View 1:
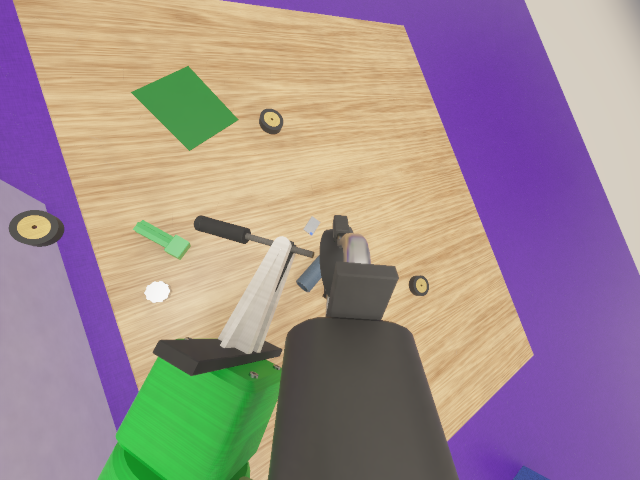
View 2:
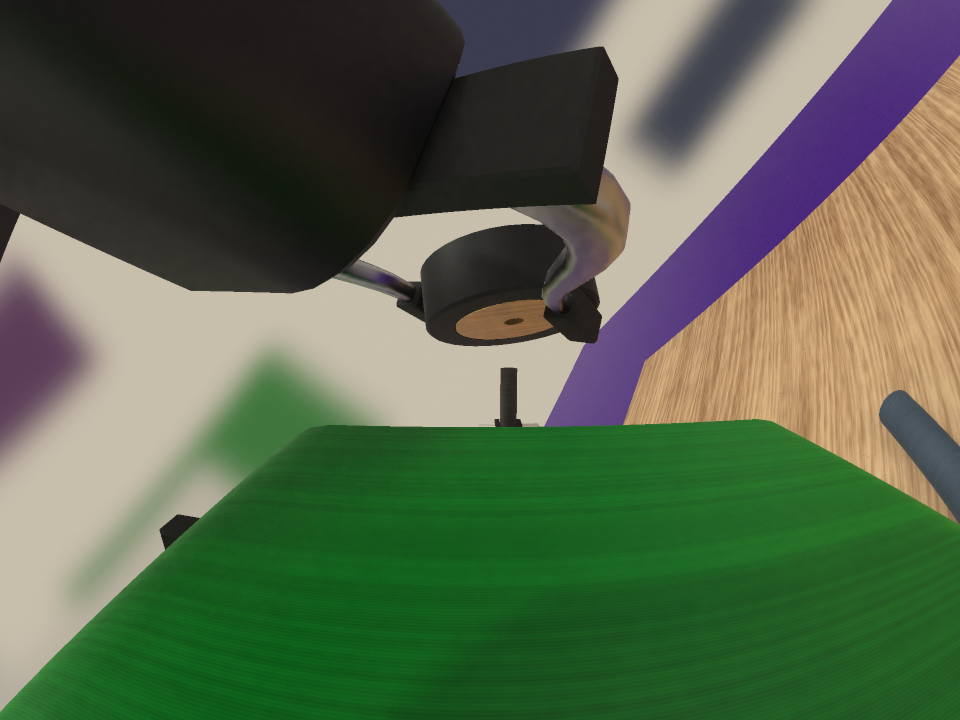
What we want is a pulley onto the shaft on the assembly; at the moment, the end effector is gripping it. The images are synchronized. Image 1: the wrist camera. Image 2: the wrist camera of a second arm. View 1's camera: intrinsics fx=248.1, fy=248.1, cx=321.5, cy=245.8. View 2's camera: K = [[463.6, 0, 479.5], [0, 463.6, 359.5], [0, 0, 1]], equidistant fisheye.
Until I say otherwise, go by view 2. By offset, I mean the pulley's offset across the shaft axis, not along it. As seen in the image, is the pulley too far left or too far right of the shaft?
Too far right
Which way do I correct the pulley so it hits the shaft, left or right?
left
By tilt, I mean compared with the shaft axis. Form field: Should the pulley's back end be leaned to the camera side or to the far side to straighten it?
The back end should be leaned 18.8° to the camera side.
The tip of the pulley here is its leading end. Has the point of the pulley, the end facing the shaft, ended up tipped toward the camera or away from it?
Toward the camera
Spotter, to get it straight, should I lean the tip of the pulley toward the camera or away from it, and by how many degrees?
Away from the camera, 18.8°
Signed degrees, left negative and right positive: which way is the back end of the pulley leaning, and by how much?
-9.0°
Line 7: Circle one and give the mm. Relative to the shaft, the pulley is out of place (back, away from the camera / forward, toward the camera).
Forward, toward the camera, 2.7 mm
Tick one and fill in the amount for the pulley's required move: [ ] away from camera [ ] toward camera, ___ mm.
Away from camera, 2.7 mm
